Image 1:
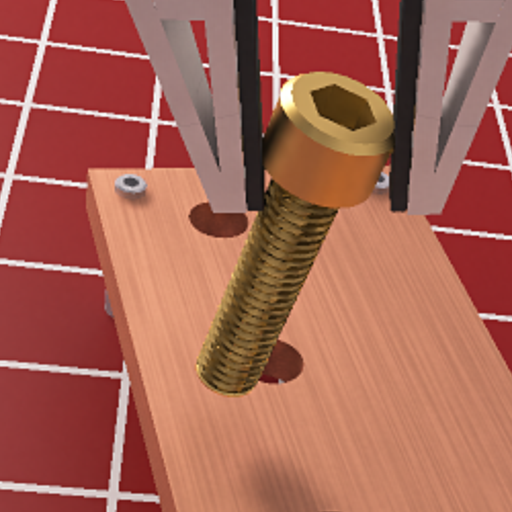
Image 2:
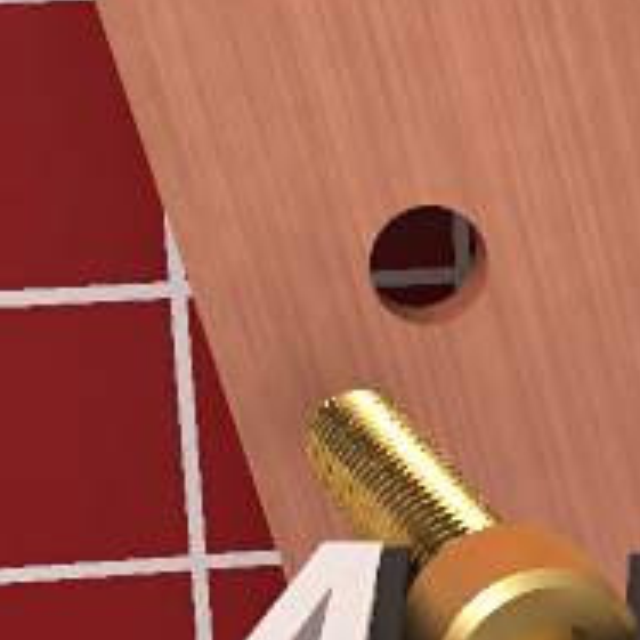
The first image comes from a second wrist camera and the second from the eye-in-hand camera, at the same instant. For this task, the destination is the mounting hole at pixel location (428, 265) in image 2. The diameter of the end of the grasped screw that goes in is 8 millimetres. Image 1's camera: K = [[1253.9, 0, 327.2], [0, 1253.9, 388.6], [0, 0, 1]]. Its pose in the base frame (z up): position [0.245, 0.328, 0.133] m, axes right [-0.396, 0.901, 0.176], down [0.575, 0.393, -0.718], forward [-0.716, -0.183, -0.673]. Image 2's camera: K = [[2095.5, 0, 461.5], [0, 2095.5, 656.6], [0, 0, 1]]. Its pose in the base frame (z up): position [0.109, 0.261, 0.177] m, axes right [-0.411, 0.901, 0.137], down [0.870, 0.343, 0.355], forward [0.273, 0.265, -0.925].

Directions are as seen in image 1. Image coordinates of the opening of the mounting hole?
[270, 360]
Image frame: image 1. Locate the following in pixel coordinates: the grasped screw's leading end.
[226, 373]
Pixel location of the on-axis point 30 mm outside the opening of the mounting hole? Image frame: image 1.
[308, 169]
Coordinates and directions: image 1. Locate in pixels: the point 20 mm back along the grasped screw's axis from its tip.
[277, 256]
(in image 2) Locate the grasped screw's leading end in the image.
[356, 439]
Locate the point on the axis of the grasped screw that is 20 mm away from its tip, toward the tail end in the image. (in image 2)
[436, 540]
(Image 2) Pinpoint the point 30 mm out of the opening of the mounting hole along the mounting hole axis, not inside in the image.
[489, 355]
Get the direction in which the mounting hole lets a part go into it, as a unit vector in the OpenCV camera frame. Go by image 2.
[-0.14, -0.36, 0.92]
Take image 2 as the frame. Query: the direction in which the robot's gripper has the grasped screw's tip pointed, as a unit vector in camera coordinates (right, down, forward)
[-0.30, -0.41, 0.86]
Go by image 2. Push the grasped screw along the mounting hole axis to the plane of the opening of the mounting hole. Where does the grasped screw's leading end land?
[348, 415]
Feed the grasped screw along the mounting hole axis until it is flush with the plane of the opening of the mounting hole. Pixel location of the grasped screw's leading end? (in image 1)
[219, 414]
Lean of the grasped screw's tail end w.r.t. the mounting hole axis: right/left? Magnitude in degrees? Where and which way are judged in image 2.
10 deg right
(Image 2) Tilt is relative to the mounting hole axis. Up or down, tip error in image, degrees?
Up 4°
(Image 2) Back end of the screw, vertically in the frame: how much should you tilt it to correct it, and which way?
4°, up
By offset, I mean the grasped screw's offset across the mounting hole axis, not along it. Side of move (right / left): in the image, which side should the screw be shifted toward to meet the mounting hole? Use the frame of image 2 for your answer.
Right
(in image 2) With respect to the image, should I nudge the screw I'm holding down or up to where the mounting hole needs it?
up
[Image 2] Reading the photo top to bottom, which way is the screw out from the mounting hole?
Toward the bottom
